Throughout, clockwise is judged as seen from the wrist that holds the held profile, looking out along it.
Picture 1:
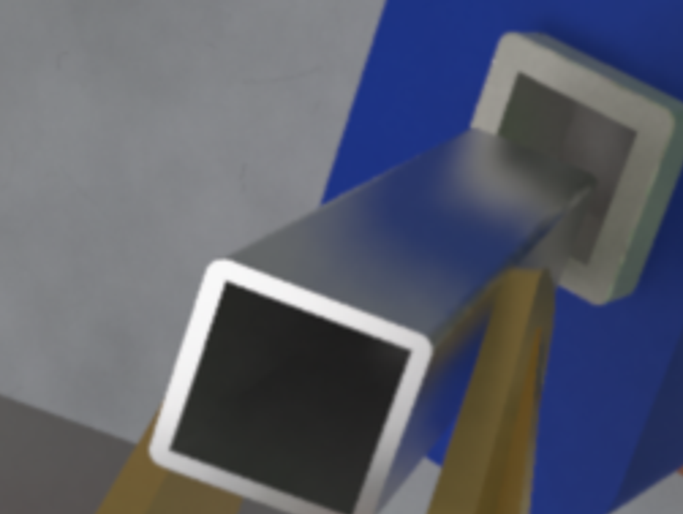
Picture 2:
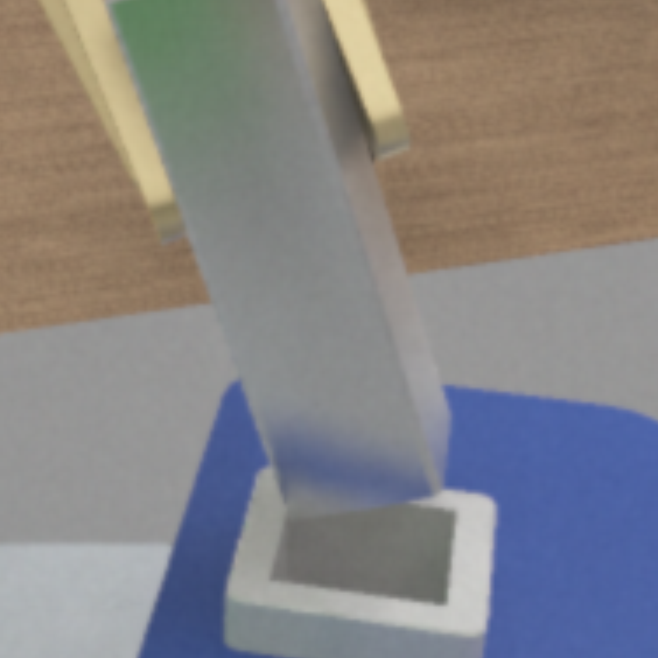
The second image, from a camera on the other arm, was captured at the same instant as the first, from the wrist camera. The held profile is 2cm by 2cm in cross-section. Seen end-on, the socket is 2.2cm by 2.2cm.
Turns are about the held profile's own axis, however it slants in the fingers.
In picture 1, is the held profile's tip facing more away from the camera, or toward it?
away
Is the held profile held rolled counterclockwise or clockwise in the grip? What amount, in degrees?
clockwise, 21.1°
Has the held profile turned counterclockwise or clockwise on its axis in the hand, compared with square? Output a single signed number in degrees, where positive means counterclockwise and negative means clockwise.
-21.1
